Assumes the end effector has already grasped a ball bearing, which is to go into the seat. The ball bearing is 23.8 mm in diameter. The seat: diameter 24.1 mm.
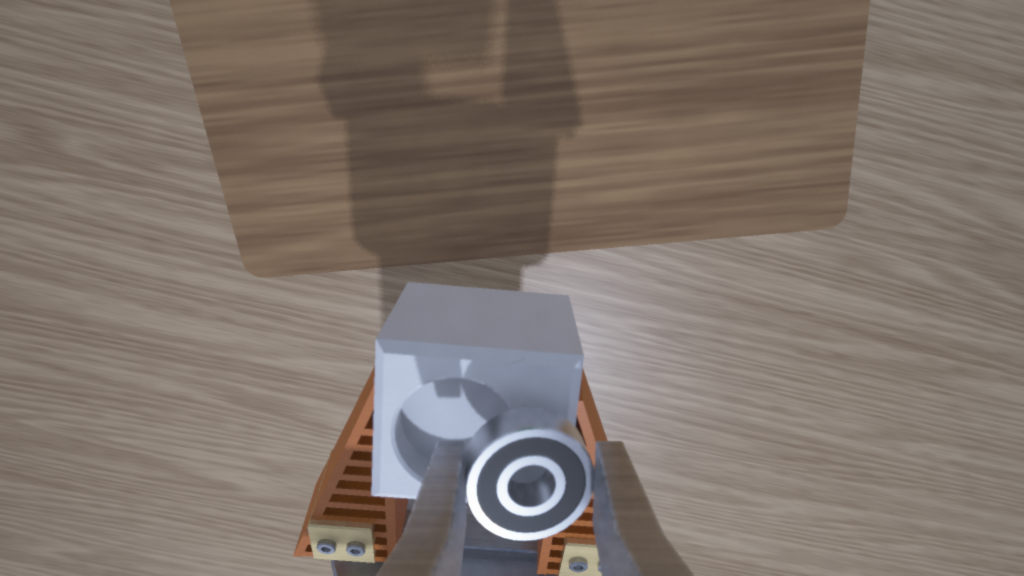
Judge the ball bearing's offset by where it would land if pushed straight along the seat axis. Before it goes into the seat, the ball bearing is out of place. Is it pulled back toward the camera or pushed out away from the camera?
Pushed out

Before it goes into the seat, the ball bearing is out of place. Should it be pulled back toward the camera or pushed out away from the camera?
Pulled back

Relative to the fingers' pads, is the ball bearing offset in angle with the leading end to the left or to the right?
Left

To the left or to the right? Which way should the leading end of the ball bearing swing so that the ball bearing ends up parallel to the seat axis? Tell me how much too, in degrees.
8° right

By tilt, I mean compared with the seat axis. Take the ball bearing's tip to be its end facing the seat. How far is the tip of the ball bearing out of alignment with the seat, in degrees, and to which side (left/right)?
8 degrees, left
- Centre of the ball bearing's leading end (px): [525, 462]
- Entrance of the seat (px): [455, 435]
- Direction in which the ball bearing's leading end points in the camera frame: [-0.13, -0.30, 0.94]
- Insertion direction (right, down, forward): [0.00, -0.28, 0.96]
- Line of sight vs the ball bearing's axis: 34°
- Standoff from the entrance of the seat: 4.0 mm
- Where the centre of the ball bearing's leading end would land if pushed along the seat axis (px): [525, 451]
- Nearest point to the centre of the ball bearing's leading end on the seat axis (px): [453, 446]
